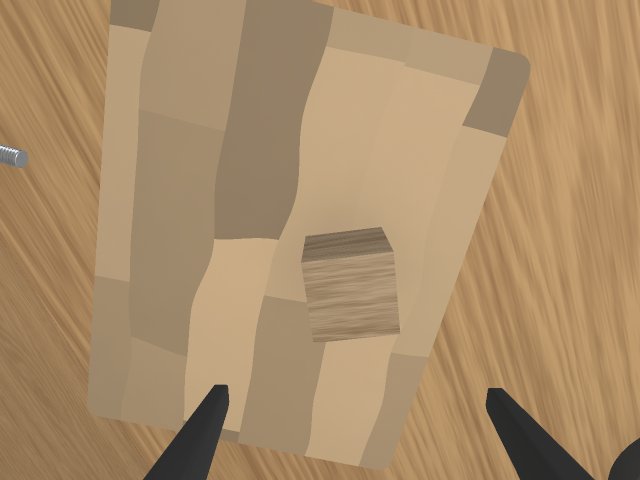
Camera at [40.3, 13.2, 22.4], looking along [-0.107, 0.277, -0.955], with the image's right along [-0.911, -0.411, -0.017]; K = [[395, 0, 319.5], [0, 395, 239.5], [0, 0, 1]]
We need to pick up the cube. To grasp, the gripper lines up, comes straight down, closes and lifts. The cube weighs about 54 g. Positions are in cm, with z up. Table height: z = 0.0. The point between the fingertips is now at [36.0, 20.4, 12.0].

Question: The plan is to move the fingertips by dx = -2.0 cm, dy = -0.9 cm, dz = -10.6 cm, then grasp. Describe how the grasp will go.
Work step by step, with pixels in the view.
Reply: Open fingertips: [312, 269] and [454, 271]
Their height above the table: 1.4 cm
Way in: a finger hits the cube at [308, 286].
Answer: A finger hits the cube on the way in.

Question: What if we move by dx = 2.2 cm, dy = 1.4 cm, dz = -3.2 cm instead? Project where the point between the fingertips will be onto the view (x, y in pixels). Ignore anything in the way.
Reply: [285, 348]

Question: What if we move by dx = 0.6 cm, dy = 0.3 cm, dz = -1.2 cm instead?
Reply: [333, 372]

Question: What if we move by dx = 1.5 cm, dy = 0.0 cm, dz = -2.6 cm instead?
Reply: [315, 335]

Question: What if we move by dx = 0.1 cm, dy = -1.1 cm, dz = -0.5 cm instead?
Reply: [367, 357]

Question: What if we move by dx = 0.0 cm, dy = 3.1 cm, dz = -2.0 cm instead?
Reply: [318, 421]

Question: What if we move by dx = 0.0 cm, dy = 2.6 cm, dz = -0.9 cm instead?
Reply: [322, 435]

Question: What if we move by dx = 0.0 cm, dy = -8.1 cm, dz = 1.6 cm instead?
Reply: [524, 165]

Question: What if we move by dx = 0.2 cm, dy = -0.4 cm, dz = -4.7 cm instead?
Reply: [348, 313]
